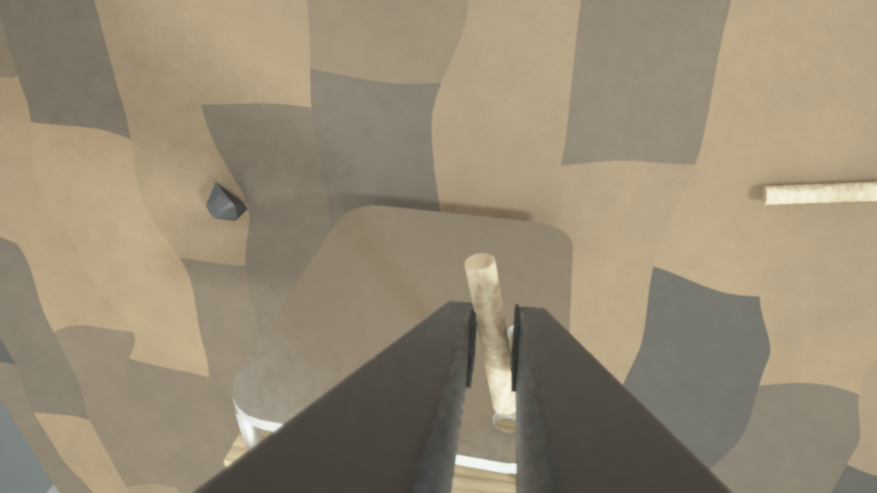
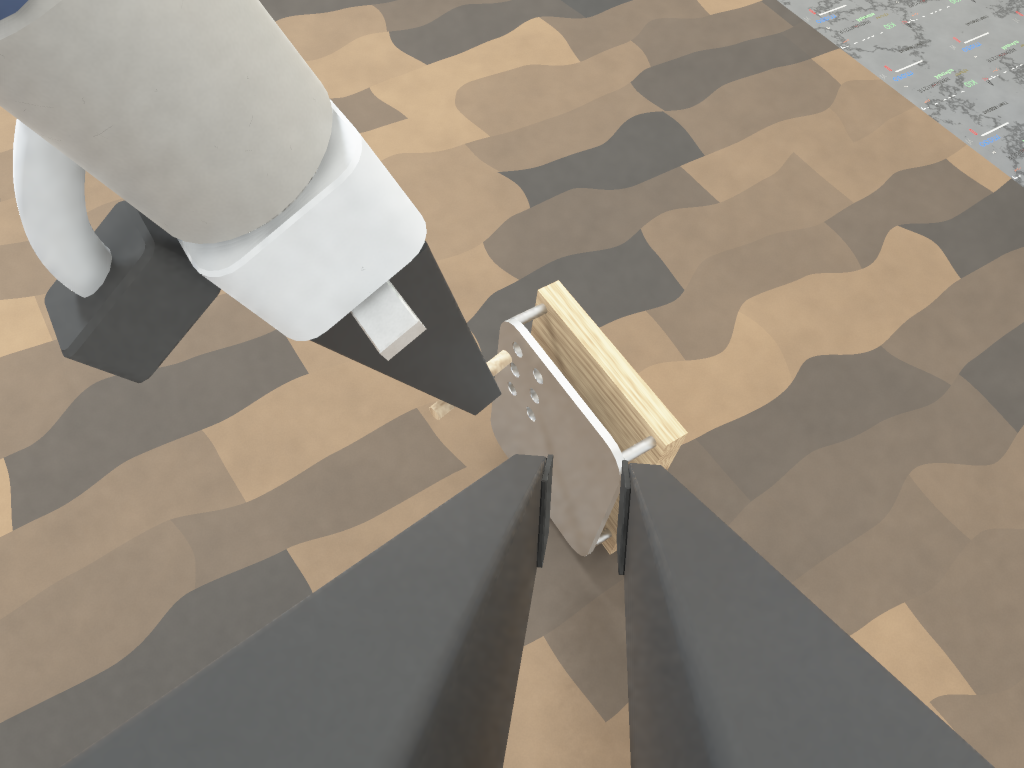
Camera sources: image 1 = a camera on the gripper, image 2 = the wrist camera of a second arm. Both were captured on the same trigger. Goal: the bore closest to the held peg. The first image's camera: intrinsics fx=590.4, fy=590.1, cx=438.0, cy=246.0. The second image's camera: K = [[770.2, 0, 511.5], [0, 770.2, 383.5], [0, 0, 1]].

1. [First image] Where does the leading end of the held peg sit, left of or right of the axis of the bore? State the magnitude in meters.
0.0009 m left

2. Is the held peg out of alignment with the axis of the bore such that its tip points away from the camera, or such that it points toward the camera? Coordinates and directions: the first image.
toward

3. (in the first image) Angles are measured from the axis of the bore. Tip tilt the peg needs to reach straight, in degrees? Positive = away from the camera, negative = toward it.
+2°

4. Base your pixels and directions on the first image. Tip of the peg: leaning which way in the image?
Right

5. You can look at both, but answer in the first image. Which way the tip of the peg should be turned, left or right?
It should be turned to the left.
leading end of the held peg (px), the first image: (506, 404)
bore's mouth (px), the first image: (508, 420)
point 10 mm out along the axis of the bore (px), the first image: (510, 393)
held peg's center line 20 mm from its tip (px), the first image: (494, 343)
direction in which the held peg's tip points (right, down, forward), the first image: [0.19, 0.85, 0.50]
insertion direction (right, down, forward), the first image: [0.00, 0.82, 0.57]
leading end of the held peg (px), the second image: (507, 356)
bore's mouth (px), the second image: (517, 349)
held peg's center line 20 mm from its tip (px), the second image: (473, 382)
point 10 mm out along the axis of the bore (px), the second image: (498, 358)
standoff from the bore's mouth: 0.0061 m
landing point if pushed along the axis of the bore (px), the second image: (518, 350)
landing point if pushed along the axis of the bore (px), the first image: (504, 420)
